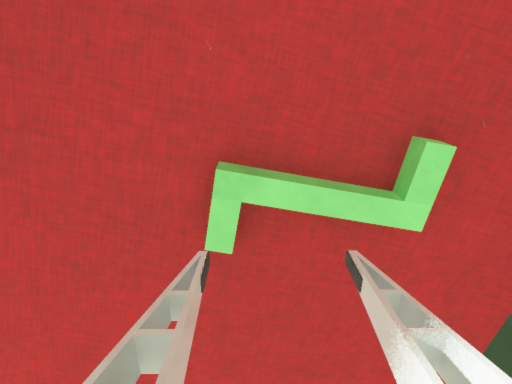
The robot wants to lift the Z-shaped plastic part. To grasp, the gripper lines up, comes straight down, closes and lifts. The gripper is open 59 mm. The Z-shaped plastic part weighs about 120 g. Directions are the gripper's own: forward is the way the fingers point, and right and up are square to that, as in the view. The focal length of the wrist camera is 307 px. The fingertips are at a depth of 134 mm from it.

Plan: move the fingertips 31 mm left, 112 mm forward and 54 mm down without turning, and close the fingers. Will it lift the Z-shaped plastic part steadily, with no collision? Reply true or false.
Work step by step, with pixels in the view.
Open fingertips: [194, 238] and [265, 238]
Their height above the table: 12 mm
Way in: clear.
The fingers overlap it by 9 mm from their tips.
Width at the pads: 23 mm
Once gripped, the pads press on it about 10° from head-on.
Weight: about 120 g
Center of mass: [320, 196], 89 mm horizontally from the middle of where it's gripped
The pads can hold that.
Answer: true
